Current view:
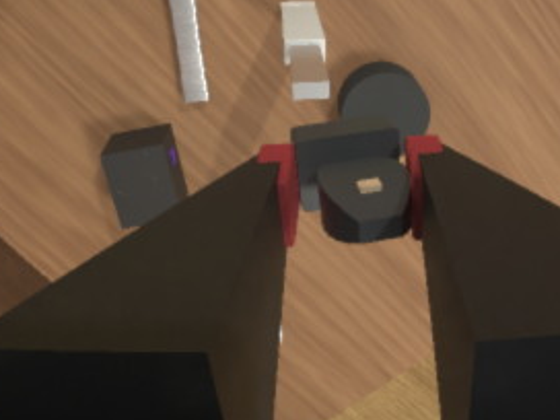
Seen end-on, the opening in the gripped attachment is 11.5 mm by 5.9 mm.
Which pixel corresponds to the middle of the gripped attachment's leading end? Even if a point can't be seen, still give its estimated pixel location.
(341, 154)
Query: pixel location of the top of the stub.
(311, 90)
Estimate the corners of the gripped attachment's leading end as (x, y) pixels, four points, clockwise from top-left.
(288, 126), (388, 112), (391, 180), (296, 195)
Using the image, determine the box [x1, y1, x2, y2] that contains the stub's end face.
[292, 81, 329, 99]
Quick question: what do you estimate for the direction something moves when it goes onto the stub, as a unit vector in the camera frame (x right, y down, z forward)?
[-0.03, -0.44, 0.90]
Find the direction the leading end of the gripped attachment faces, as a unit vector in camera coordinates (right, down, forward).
[-0.14, -0.44, 0.89]
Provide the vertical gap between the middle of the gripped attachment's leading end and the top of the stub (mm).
48 mm
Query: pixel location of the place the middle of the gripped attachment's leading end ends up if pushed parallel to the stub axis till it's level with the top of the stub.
(326, 89)
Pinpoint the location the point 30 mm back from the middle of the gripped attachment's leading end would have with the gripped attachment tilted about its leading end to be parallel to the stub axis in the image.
(356, 217)
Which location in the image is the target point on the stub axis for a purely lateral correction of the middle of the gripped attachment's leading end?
(322, 156)
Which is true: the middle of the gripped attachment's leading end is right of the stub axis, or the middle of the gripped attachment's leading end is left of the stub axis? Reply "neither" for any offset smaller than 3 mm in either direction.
Right
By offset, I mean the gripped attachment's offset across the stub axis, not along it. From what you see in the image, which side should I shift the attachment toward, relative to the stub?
The left
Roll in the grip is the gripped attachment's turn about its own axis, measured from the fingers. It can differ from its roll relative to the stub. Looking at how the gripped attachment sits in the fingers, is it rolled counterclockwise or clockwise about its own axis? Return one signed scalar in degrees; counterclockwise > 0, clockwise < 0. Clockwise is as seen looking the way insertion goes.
0
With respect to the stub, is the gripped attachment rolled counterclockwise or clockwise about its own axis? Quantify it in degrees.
Counterclockwise, 4 degrees
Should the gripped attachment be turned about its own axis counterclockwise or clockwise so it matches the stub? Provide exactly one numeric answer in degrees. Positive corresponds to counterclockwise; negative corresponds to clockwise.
-4
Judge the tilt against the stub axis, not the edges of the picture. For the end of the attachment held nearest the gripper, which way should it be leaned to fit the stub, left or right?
left
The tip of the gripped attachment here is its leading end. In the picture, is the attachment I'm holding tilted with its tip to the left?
Yes
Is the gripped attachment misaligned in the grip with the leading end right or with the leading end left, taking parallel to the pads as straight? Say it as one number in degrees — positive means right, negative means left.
-12
